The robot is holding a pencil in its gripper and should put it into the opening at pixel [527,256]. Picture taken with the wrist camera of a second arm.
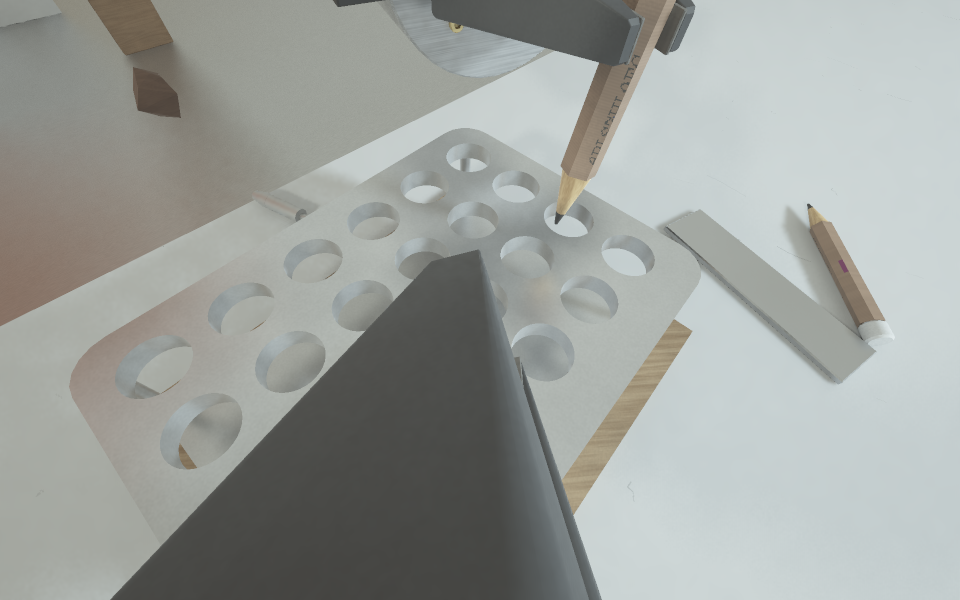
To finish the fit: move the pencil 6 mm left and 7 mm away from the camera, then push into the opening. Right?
Not yet. That move goes the wrong way. Tilt the pencil's tail end 6 degrees left and 11 degrees towards the camera, pivoting on its leading end. Shift the pencil 6 mm left and 7 mm towards the camera. Then slide it straight in.
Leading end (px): [555, 223]
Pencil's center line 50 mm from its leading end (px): [627, 52]
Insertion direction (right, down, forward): [-0.05, 0.55, 0.83]
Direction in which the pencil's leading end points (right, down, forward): [-0.19, 0.66, 0.73]
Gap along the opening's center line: 11 mm
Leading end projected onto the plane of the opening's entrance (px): [549, 246]
